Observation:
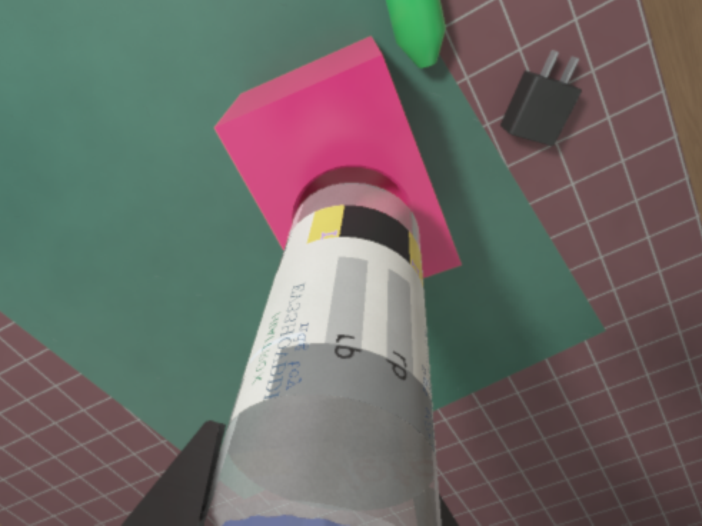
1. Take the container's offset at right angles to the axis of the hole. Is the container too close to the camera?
Yes.

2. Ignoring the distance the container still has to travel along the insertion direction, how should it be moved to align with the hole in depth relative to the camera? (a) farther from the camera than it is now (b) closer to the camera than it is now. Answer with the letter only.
a

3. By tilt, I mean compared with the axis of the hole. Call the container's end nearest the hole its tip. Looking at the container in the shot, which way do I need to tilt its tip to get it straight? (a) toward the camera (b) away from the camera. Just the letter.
b

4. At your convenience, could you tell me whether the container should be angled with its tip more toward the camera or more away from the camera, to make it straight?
Away

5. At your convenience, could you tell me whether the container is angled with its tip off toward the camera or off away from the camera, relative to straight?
Toward

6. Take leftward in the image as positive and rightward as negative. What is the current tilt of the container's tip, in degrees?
-6.9°

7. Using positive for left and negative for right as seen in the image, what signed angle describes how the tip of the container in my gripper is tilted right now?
-6.9°
